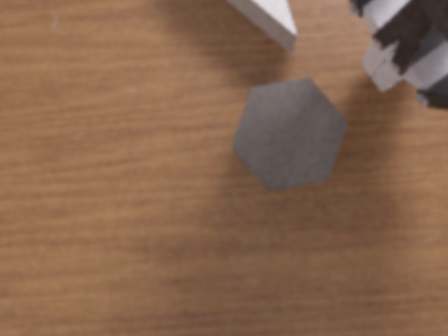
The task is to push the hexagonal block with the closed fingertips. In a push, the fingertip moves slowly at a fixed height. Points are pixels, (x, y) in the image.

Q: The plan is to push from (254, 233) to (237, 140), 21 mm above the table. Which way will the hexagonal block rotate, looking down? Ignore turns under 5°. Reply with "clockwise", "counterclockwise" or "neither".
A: clockwise
